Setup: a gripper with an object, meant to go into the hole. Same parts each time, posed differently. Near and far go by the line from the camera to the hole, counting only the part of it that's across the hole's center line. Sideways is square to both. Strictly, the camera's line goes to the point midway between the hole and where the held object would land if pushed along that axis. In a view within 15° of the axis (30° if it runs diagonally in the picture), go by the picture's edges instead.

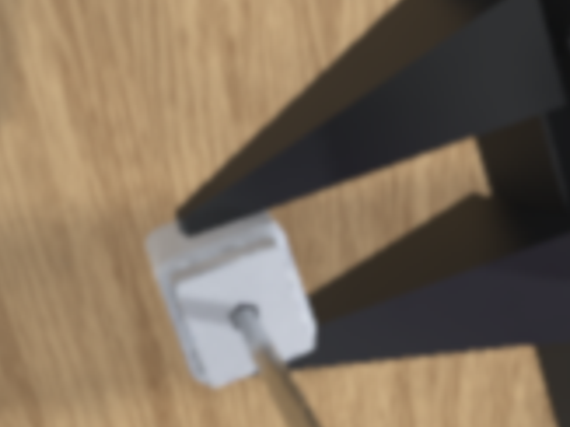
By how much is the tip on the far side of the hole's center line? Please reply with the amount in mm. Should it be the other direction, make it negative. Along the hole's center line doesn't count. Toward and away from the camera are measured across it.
-0.1
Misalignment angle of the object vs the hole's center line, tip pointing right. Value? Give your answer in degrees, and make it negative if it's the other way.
0
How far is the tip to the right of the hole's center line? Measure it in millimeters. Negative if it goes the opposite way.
-0.1
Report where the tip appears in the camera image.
(244, 318)

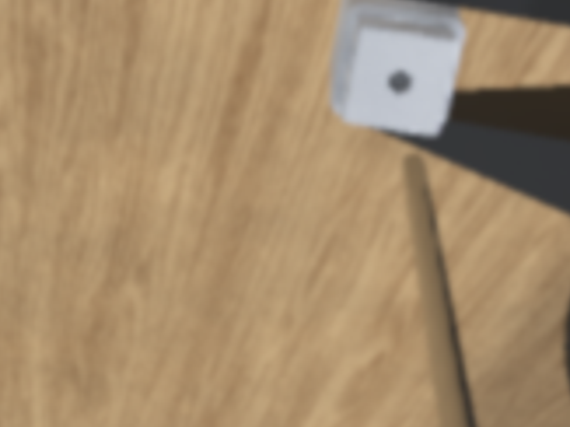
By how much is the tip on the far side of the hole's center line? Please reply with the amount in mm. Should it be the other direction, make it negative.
0.1
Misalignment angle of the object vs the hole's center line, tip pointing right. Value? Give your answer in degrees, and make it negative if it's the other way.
0
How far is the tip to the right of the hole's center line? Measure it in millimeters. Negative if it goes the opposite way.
-0.1
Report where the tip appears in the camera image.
(412, 162)

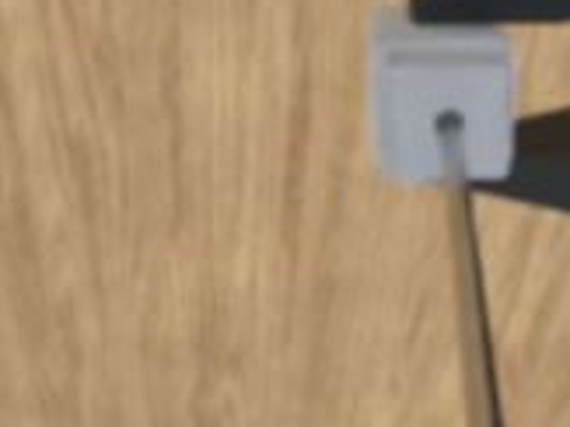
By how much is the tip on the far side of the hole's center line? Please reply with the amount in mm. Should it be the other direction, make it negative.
1.3
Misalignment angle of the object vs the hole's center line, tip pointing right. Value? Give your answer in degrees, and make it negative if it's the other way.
5
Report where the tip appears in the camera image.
(450, 134)

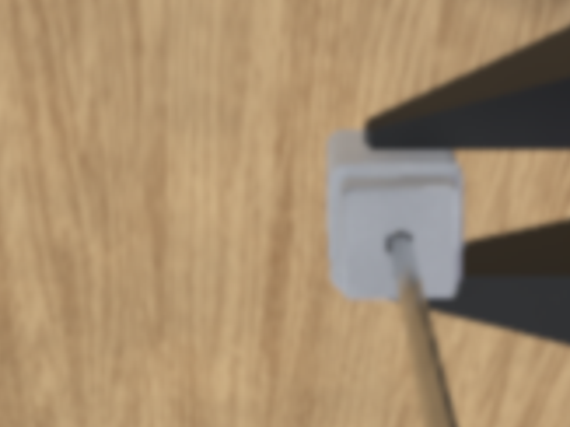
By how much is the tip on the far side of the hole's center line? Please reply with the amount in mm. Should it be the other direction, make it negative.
0.0
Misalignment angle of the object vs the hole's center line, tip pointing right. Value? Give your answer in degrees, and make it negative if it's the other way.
0
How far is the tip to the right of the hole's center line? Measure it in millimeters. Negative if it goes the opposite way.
0.0
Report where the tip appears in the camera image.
(400, 246)

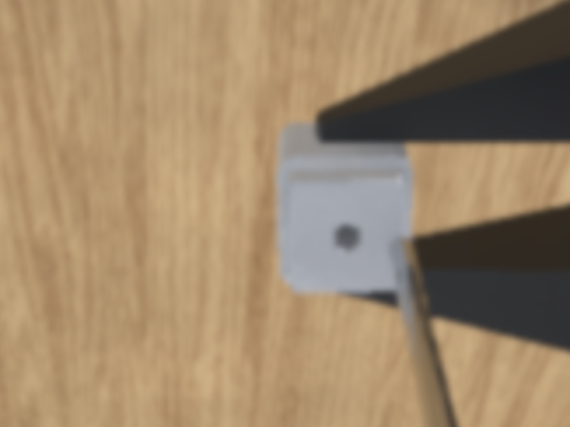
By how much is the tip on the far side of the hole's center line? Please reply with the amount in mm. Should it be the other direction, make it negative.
2.4
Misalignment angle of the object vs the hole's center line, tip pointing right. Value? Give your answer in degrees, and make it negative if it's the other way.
0
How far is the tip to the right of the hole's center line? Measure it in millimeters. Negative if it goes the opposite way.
6.9
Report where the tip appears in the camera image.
(400, 246)

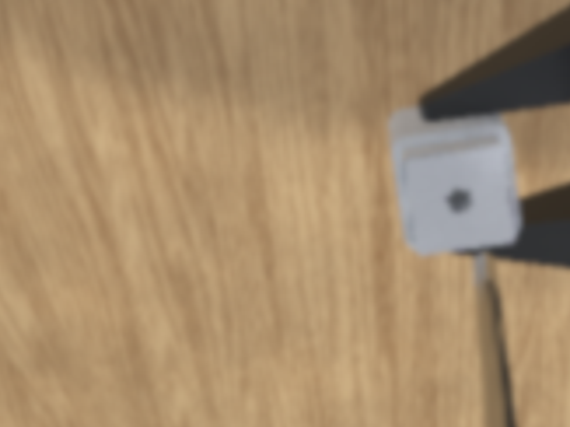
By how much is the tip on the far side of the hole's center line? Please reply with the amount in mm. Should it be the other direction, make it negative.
1.6
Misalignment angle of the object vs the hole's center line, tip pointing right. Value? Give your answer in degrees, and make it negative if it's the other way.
4
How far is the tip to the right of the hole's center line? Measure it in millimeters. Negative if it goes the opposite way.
1.1
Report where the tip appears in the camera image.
(484, 263)

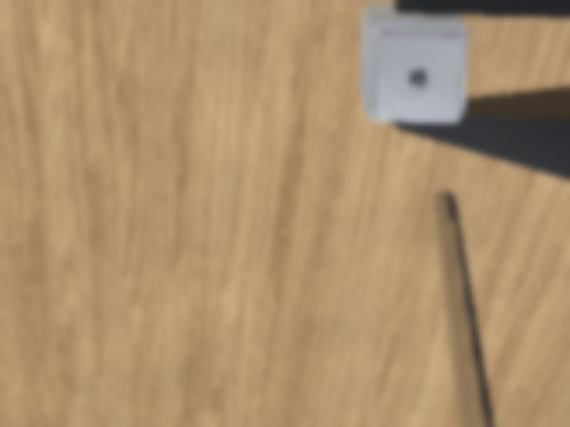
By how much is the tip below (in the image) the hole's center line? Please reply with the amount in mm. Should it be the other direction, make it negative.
2.2
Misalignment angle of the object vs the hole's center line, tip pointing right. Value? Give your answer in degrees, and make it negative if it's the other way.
3
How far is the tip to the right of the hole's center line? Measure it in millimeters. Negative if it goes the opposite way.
-2.4
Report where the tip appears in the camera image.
(444, 199)

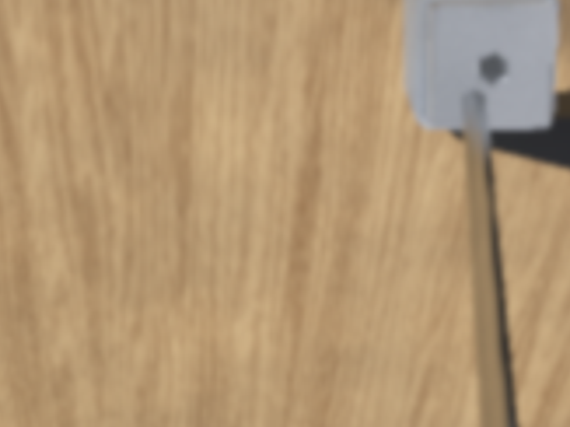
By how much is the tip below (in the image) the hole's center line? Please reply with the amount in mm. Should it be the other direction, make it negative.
3.9
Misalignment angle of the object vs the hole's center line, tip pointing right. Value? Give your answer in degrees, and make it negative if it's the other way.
5
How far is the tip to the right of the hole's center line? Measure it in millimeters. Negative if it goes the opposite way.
-2.3
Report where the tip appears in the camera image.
(473, 100)
